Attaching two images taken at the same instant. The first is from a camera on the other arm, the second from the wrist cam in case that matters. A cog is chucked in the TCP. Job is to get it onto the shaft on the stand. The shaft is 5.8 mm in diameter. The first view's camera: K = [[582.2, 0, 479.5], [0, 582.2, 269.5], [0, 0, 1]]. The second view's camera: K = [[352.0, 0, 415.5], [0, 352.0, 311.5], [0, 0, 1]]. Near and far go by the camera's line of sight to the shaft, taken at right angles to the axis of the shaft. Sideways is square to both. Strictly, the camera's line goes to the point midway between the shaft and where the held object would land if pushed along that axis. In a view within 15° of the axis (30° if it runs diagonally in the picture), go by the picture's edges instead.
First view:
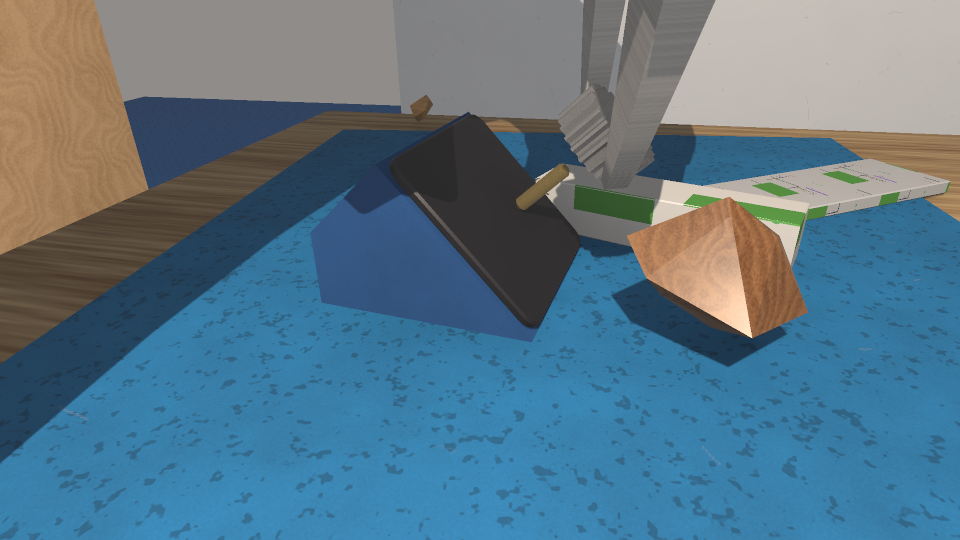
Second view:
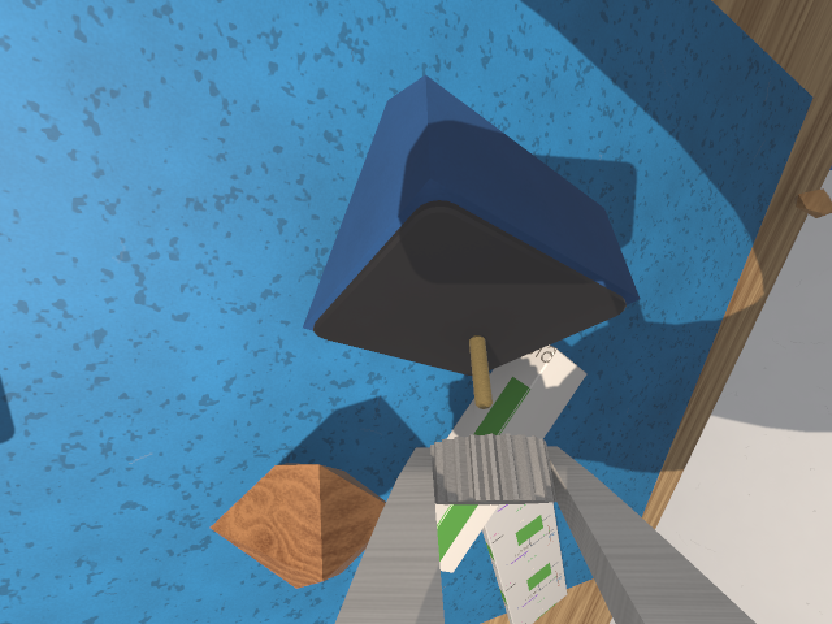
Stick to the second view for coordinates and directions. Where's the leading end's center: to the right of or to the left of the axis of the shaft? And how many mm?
Left, 0.5 mm
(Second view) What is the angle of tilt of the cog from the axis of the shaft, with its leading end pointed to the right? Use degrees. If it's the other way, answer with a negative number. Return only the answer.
0.1
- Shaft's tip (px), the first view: (566, 167)
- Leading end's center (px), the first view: (590, 149)
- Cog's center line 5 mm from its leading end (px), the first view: (600, 141)
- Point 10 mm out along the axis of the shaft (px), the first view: (586, 151)
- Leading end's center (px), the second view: (486, 445)
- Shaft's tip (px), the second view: (484, 407)
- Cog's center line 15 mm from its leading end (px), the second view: (492, 499)
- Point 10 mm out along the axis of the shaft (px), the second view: (487, 439)
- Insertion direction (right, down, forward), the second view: [-0.01, -0.86, 0.51]
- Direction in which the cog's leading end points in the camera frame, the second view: [-0.01, -0.86, 0.51]
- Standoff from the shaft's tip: 11.8 mm
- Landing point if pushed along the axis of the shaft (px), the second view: (482, 407)
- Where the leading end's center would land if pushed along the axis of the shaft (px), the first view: (566, 168)
